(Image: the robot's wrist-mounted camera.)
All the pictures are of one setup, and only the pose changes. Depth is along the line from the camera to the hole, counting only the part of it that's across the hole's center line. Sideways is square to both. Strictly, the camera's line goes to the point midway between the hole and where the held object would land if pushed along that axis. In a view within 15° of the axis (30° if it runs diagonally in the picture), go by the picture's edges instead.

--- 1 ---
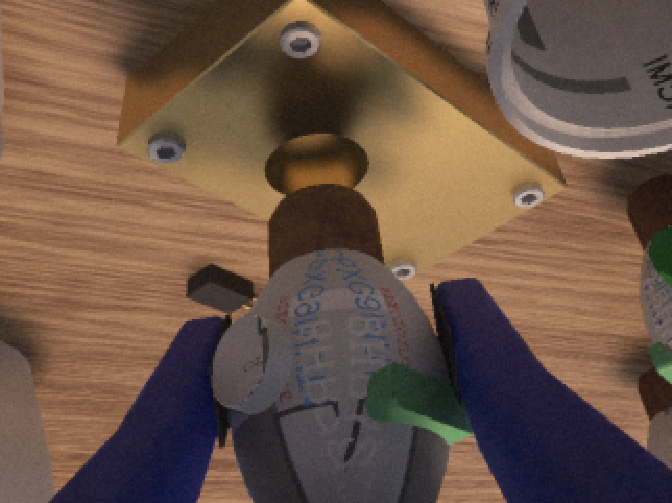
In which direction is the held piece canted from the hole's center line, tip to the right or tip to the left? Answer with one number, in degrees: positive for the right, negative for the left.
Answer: 0
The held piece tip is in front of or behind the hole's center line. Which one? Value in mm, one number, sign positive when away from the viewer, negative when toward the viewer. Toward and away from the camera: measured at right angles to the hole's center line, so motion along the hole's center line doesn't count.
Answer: 0.0
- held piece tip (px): (321, 213)
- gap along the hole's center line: 8.7 mm

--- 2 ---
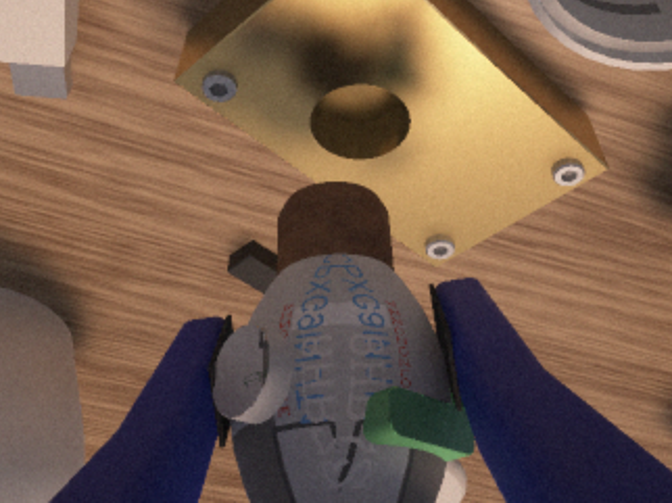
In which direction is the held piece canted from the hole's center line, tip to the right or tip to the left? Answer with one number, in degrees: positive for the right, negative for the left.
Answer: -2
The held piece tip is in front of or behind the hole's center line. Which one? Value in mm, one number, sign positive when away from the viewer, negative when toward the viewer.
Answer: 1.6
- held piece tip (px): (332, 206)
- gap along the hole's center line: 16.9 mm

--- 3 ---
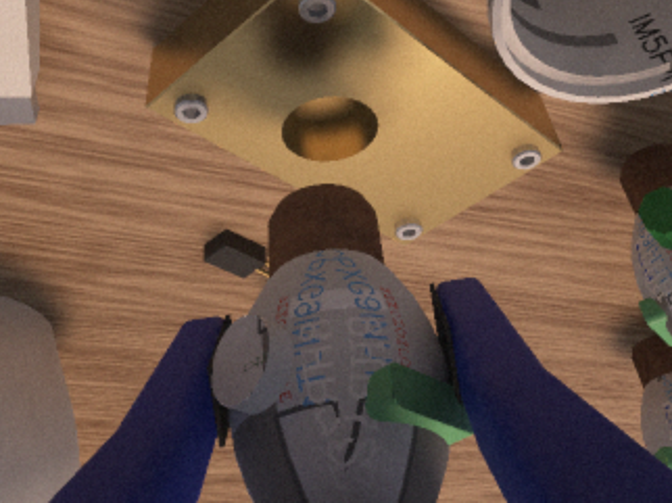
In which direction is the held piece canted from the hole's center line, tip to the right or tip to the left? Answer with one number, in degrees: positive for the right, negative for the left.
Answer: 0
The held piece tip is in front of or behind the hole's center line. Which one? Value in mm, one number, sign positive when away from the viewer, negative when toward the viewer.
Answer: -2.6
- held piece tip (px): (321, 213)
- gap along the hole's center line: 18.8 mm

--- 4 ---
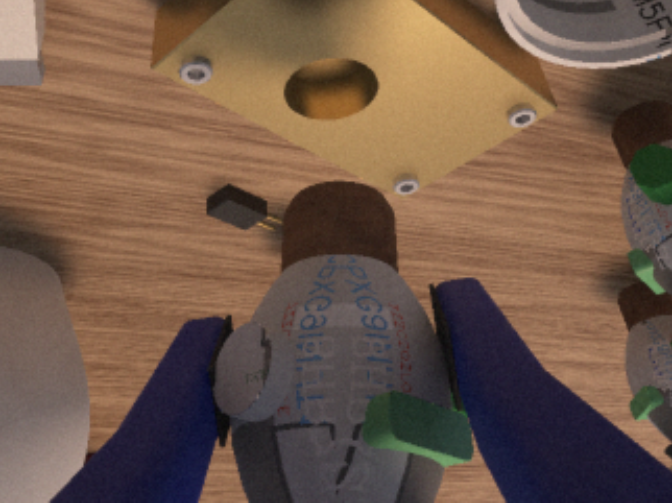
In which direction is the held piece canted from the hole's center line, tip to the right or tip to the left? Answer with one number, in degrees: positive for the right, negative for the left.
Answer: 6
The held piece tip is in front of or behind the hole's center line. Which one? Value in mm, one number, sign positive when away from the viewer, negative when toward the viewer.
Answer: -3.3
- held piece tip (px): (339, 205)
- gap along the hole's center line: 25.7 mm

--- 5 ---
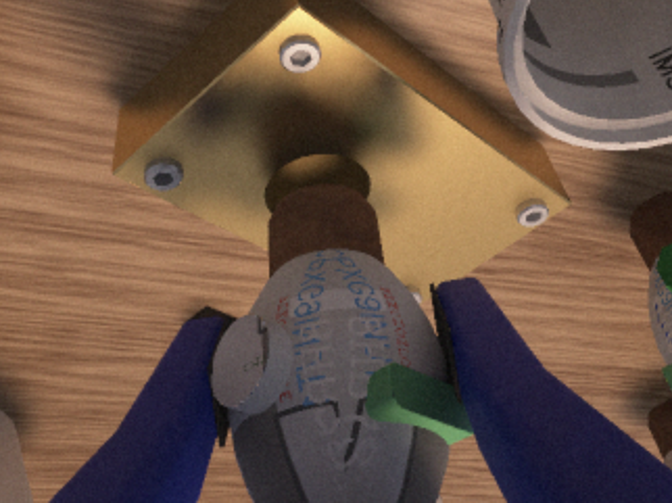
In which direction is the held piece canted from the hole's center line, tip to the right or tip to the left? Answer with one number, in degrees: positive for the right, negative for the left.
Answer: 3
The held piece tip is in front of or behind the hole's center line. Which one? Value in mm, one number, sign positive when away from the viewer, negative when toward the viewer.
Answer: -0.2
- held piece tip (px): (321, 213)
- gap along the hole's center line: 4.4 mm

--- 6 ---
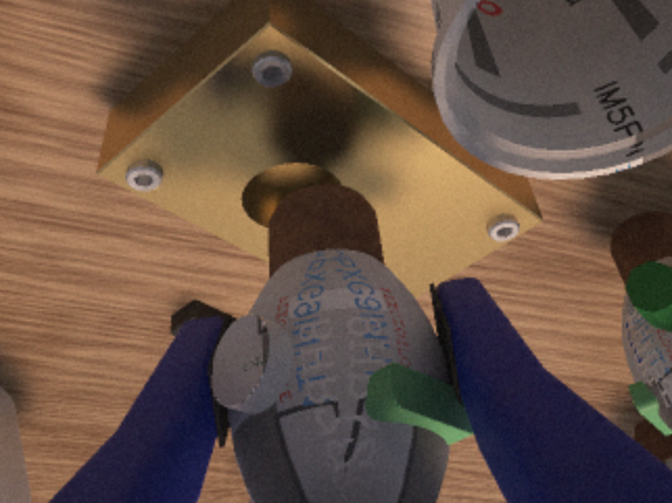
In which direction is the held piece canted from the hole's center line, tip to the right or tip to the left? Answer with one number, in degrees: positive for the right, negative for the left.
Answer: -1
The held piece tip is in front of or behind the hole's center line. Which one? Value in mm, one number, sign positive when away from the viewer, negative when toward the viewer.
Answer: -5.3
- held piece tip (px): (321, 213)
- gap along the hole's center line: 7.7 mm

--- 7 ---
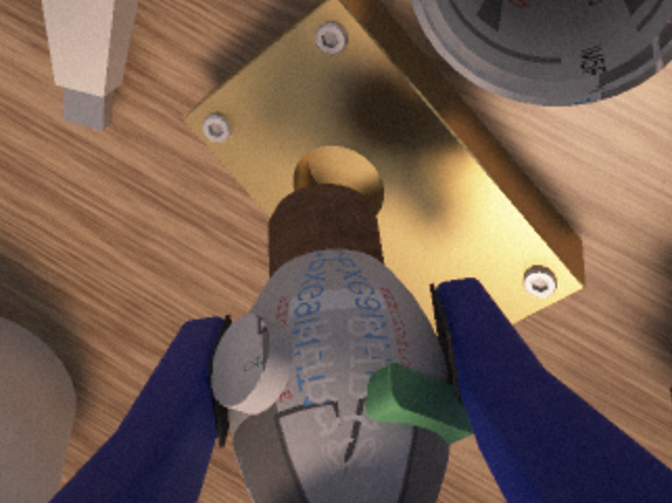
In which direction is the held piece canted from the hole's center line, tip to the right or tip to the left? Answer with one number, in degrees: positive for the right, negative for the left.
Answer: -27
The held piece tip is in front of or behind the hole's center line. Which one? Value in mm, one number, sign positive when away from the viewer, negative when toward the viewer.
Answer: -7.6
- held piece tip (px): (321, 213)
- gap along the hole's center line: 19.0 mm
